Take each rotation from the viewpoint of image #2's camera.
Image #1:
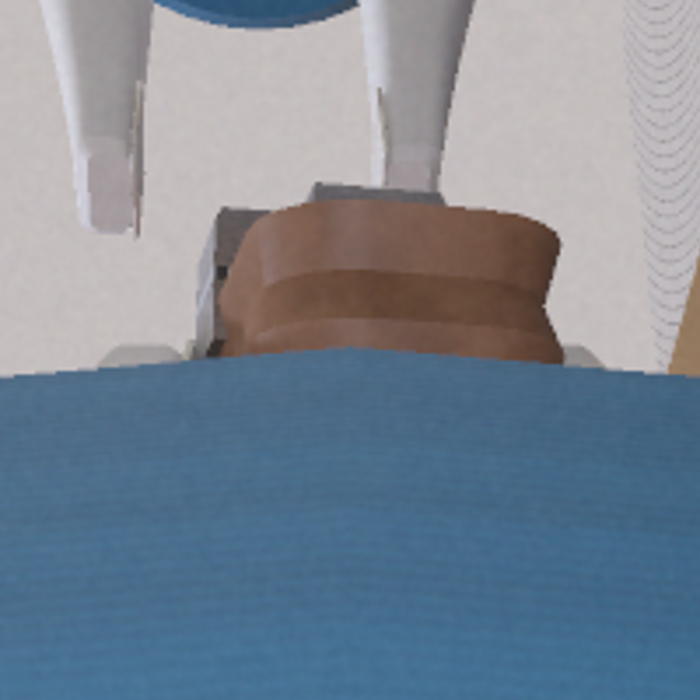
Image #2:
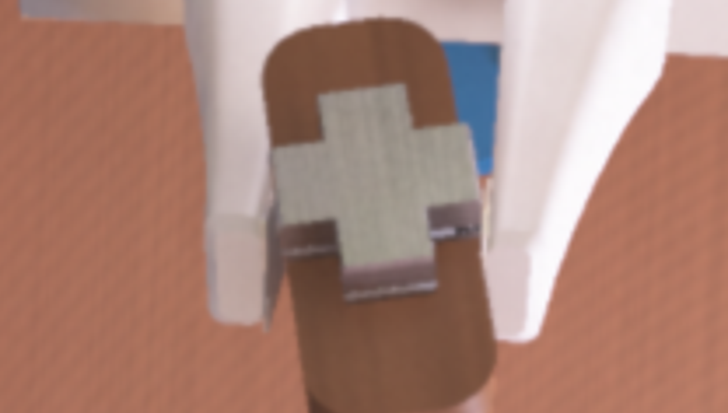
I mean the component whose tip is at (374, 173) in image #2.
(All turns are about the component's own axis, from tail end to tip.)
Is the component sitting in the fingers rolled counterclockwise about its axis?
Yes

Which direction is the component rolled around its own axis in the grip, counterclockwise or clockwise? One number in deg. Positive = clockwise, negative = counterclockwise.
-12
